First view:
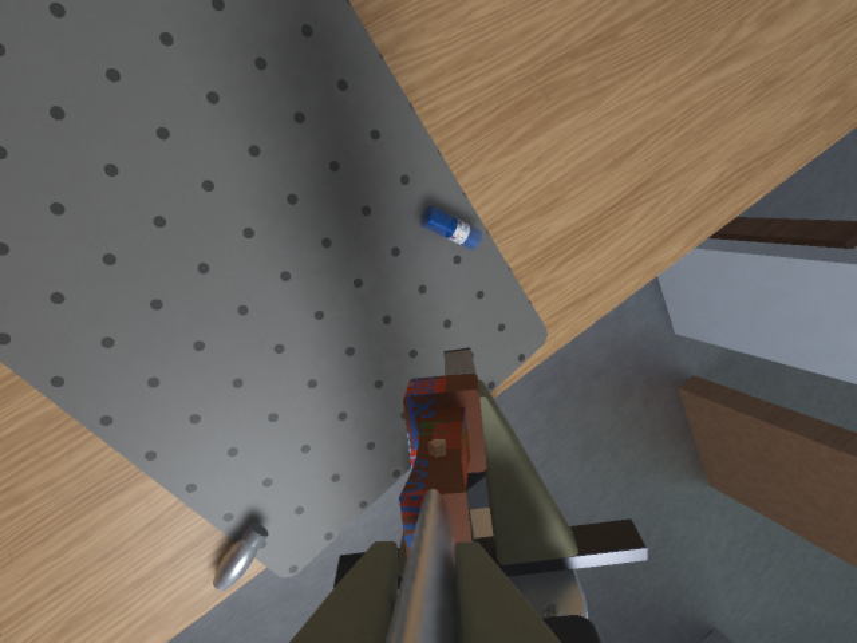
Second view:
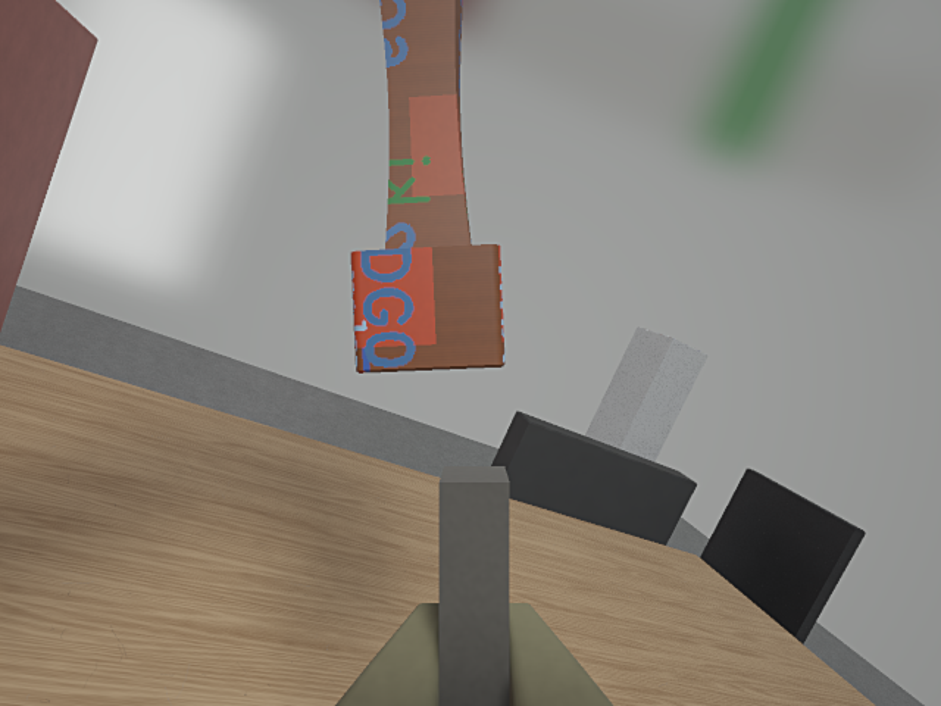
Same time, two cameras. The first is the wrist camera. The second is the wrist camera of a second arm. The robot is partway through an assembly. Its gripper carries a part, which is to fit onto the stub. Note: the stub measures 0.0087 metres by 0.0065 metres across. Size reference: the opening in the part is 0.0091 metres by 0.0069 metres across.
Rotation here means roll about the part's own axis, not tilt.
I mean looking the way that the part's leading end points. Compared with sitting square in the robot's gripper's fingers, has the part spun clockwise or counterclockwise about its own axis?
counterclockwise
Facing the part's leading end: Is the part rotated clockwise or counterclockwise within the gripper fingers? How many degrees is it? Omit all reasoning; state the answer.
clockwise, 6.9°
